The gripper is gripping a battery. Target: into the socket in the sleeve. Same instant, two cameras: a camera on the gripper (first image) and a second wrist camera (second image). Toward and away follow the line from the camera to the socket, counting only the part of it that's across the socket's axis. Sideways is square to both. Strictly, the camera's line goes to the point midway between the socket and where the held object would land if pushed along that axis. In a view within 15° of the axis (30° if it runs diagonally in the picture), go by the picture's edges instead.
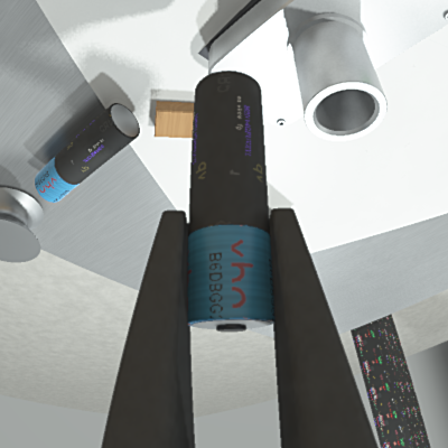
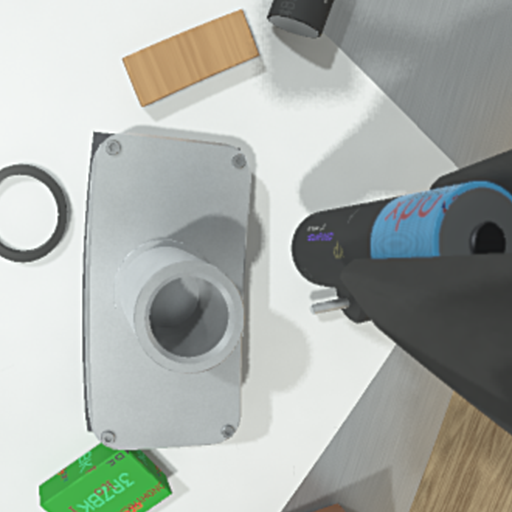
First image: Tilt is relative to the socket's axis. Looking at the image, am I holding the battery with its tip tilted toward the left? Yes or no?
No

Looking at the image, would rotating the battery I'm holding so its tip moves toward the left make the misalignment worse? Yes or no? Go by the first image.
No

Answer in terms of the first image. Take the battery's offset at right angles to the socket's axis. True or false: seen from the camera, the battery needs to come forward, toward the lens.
False

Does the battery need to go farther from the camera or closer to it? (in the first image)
Farther from the camera, by 19.3 mm.

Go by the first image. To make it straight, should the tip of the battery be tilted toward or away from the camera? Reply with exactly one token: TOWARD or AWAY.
AWAY

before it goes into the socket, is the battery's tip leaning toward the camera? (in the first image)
yes
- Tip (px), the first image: [228, 92]
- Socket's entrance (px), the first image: [346, 113]
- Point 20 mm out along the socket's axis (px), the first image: [358, 159]
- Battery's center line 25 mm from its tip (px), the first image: [228, 160]
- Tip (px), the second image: [326, 248]
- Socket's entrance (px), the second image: [190, 318]
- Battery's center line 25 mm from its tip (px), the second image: [366, 247]
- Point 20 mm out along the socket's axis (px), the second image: [210, 338]
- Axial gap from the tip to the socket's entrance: 1.4 mm
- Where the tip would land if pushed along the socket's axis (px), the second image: [324, 248]
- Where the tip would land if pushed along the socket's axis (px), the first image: [228, 89]

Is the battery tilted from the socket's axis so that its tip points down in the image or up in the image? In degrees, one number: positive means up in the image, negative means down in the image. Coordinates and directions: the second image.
-3.6

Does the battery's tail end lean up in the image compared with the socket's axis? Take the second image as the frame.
Yes

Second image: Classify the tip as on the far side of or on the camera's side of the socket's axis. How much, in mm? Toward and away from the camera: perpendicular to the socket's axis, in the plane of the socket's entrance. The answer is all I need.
26.9 mm to the far side
